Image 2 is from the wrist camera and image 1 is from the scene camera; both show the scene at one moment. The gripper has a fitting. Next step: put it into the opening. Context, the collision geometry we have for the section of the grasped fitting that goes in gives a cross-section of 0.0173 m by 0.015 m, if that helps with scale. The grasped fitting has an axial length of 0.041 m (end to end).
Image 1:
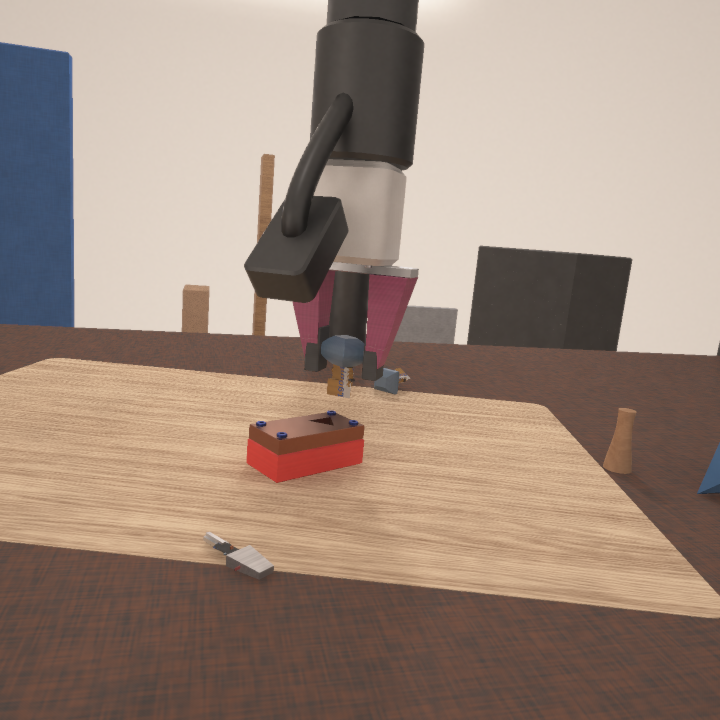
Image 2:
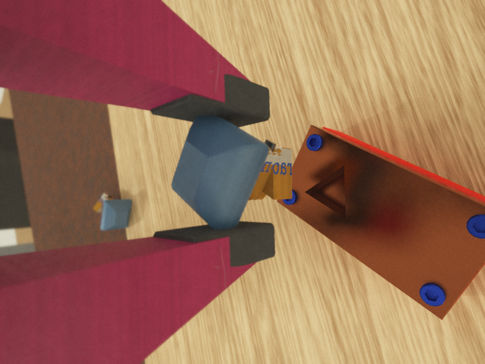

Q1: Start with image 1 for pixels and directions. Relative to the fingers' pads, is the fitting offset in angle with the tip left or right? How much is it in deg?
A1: 0°
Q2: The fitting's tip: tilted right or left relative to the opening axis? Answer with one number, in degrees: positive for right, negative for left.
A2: 0
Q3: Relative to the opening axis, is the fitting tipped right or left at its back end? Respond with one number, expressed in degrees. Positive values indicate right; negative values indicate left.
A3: 0
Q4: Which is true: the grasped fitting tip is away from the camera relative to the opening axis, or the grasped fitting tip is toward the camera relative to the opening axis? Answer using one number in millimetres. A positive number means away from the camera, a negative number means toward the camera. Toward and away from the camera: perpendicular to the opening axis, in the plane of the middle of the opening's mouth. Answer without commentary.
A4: 7.3
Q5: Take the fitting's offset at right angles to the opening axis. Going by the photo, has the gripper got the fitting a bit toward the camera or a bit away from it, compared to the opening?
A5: A bit away from the camera, 7.3 mm.
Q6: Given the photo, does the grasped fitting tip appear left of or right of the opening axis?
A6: right
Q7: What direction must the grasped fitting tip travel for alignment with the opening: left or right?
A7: left
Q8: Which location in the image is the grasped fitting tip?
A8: (340, 394)
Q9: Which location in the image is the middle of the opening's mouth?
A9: (324, 421)
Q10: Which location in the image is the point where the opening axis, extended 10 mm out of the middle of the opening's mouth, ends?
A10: (325, 407)
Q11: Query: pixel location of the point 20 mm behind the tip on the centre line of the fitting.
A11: (343, 366)
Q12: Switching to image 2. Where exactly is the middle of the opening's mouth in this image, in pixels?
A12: (330, 192)
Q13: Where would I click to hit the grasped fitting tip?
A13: (280, 174)
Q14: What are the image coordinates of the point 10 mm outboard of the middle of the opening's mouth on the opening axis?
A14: (317, 192)
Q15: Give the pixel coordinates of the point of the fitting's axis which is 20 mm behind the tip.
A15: (243, 172)
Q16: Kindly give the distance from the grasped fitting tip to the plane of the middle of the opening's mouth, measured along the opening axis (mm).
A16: 17.5
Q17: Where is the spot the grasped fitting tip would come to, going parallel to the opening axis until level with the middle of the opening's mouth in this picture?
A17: (305, 175)
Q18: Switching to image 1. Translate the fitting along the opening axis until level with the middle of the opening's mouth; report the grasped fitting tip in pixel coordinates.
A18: (338, 419)
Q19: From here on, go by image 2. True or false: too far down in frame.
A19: False
